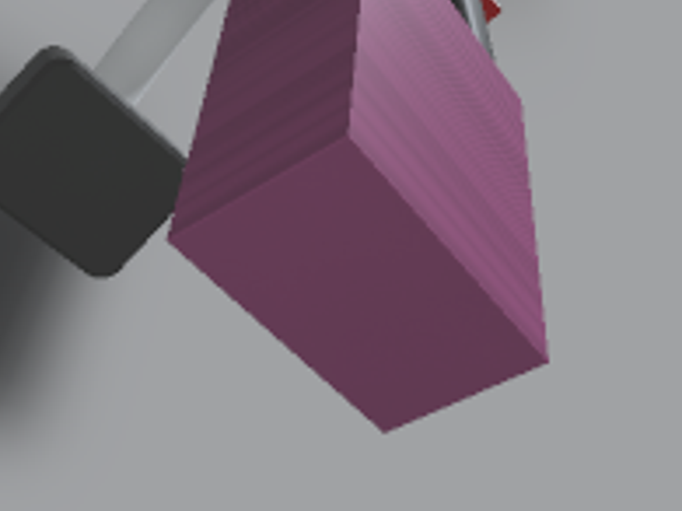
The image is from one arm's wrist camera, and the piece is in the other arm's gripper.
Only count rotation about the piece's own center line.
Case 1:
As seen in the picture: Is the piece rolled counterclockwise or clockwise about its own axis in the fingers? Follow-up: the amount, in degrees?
clockwise, 4.8°
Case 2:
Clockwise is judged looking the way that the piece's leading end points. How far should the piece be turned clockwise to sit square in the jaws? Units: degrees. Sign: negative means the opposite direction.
+4.8
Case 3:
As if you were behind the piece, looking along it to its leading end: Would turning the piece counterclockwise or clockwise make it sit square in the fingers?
clockwise
